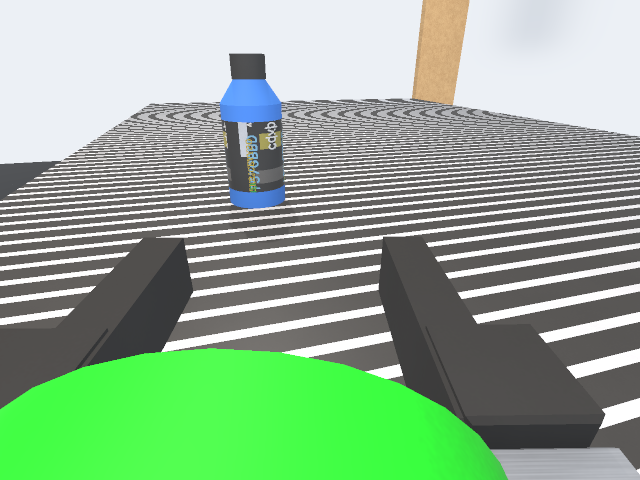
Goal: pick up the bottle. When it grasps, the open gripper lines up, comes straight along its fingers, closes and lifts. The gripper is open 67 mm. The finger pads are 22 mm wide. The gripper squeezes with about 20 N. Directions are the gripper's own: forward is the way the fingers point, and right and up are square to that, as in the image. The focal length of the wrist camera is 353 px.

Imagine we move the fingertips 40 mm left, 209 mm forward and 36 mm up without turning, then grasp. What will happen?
It's held firmly, and lifts cleanly.

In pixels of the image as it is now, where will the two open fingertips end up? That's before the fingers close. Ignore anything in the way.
(213, 99) and (293, 99)

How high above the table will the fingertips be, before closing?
88 mm

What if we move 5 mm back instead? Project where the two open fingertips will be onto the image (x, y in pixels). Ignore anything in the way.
(185, 271) and (382, 270)

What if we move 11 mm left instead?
(157, 263) and (348, 262)
